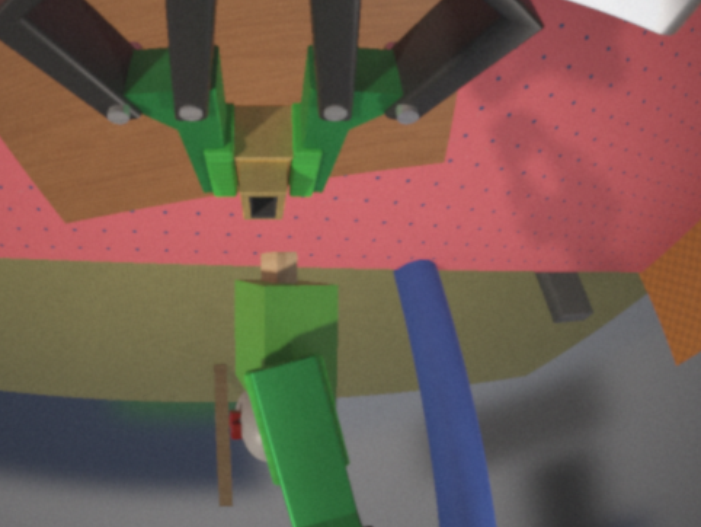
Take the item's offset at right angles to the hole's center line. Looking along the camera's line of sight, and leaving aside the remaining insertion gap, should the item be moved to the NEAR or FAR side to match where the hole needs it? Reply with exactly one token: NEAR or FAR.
FAR
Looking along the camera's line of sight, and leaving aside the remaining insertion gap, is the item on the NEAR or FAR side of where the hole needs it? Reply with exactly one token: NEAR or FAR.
NEAR
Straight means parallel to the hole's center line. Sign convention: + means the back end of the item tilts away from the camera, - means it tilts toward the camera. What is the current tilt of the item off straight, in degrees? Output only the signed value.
+9
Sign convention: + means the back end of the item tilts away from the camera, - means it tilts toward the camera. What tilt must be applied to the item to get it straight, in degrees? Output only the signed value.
-9
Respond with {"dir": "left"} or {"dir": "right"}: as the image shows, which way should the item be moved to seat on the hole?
{"dir": "left"}
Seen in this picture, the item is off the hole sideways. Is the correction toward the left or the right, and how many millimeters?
Toward the left, 3.7 mm
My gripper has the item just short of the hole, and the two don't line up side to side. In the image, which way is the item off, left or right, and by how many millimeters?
Right, 3.7 mm
